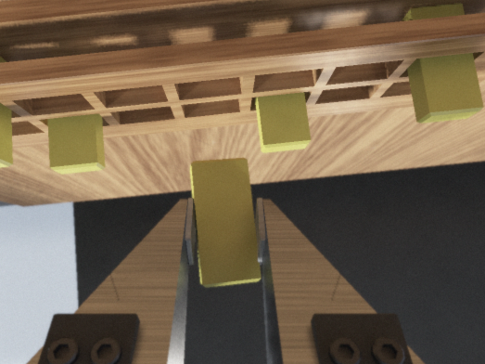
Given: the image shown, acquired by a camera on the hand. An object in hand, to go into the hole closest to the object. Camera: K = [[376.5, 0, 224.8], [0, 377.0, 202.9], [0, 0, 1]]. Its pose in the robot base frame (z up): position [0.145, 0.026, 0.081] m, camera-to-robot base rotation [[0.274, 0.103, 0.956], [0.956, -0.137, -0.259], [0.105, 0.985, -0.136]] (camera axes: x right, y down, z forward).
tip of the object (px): (217, 162)
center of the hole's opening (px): (209, 89)
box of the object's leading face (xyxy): [192, 157, 243, 166]
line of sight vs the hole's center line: 65°
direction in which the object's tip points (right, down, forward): [-0.10, -0.99, 0.14]
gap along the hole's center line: 25.6 mm
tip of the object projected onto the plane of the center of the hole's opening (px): (209, 84)
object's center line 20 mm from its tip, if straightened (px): (224, 226)

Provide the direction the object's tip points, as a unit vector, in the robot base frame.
[0.00, 0.00, -1.00]

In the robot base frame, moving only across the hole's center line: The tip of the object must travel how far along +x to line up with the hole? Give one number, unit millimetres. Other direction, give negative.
3.4

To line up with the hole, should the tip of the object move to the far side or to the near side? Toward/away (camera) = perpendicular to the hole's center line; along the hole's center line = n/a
far side

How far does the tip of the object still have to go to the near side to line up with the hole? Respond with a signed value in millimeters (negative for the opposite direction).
-3.6

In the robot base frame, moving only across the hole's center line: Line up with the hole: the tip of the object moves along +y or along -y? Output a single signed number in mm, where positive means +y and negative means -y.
-1.1

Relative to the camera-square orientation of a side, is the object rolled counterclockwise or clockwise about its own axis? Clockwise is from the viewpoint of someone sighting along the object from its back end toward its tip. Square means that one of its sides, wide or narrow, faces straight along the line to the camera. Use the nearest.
clockwise

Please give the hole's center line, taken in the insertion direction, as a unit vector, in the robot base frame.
[0.00, 0.00, -1.00]
